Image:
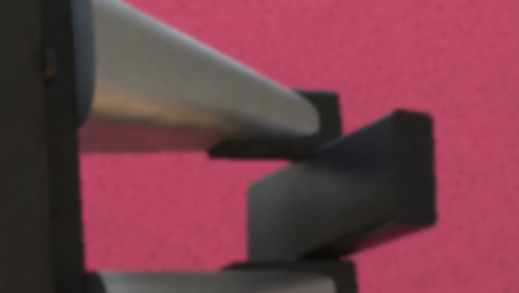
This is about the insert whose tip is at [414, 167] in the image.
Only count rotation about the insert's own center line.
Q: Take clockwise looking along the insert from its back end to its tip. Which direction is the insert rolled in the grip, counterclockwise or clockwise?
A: Counterclockwise
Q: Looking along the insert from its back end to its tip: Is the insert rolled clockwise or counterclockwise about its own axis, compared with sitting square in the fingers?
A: Counterclockwise
